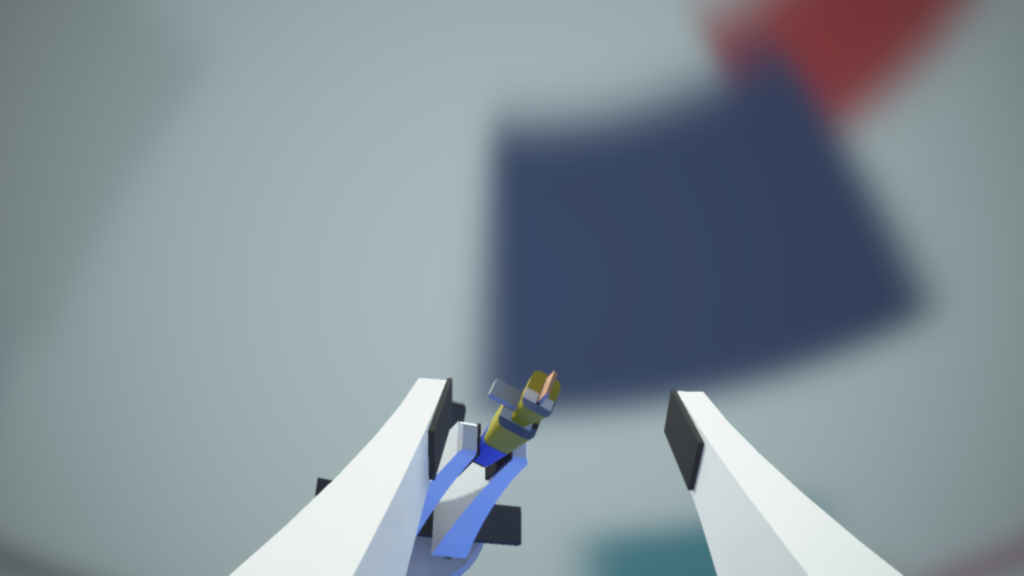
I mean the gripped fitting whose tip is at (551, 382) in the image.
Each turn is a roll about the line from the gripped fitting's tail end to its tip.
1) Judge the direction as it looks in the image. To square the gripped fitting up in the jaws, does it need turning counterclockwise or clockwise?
Counterclockwise
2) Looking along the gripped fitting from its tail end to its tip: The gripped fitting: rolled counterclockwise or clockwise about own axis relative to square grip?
Counterclockwise
